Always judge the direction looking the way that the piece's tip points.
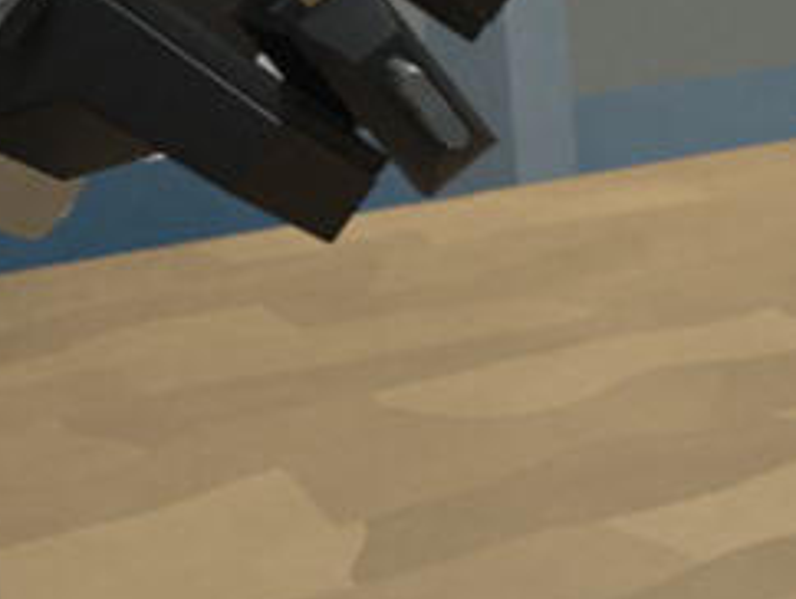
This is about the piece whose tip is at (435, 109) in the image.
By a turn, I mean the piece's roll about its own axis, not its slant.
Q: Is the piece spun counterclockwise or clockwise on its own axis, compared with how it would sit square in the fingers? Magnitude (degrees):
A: Counterclockwise, 16°
